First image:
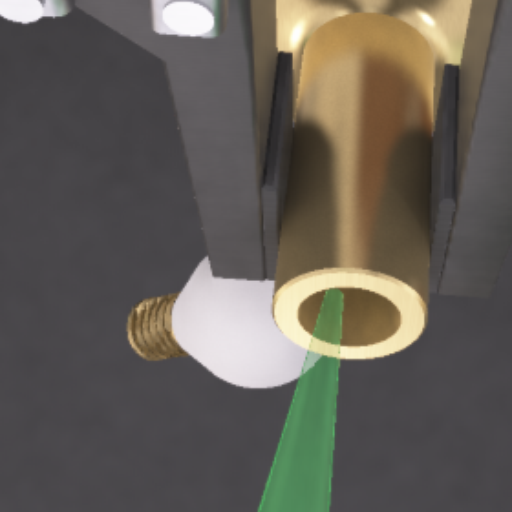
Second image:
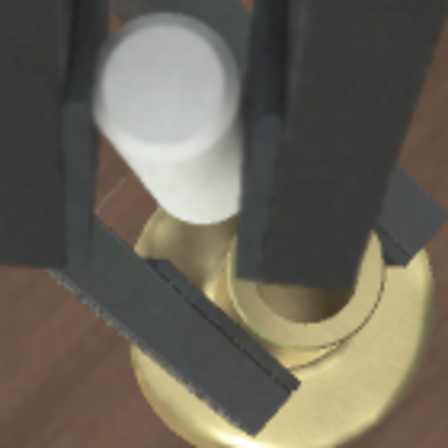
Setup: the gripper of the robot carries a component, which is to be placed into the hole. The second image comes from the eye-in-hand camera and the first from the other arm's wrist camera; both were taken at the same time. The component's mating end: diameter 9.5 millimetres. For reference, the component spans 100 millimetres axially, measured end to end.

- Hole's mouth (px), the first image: (349, 317)
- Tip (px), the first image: (334, 293)
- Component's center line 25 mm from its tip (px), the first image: (296, 501)
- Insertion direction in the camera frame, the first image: [0.05, -0.78, 0.62]
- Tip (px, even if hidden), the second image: (220, 208)
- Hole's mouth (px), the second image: (306, 270)
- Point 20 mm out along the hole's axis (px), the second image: (320, 253)
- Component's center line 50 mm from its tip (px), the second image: (199, 163)
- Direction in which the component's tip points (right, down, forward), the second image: [0.07, 0.06, 1.00]
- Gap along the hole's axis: 5.3 mm
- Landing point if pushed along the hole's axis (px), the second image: (219, 213)
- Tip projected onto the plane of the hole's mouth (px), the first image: (338, 254)
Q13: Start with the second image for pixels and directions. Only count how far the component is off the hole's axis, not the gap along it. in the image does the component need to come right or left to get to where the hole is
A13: right
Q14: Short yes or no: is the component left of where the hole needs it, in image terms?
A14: Yes
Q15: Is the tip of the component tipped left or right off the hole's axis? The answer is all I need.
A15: Right
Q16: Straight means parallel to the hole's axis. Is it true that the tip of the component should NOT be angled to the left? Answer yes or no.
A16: no
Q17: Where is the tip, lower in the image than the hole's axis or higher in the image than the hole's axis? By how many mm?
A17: Higher, 6.7 mm
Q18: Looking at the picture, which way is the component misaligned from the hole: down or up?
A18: Up
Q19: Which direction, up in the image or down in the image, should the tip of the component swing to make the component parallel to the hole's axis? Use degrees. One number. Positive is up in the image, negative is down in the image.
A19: -2.2
